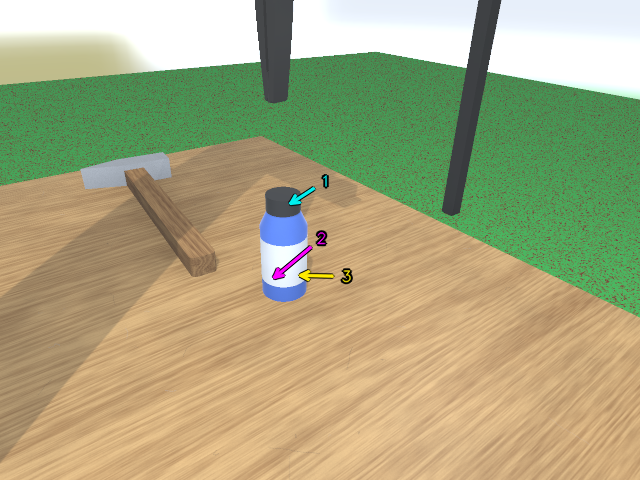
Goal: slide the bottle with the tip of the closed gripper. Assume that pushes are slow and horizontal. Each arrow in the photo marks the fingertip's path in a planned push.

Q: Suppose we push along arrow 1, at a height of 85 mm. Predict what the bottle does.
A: It starts to tip over.
